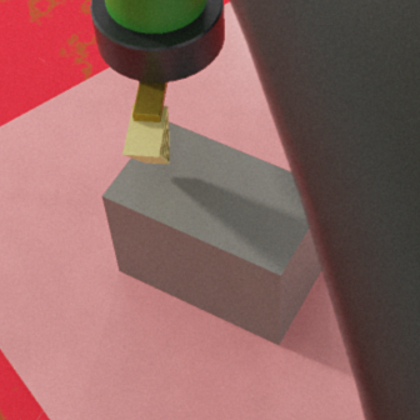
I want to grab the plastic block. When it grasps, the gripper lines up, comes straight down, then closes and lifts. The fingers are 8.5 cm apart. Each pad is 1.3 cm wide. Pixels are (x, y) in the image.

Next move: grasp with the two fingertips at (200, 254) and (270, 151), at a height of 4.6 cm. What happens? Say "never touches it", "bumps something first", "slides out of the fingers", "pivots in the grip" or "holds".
bumps something first
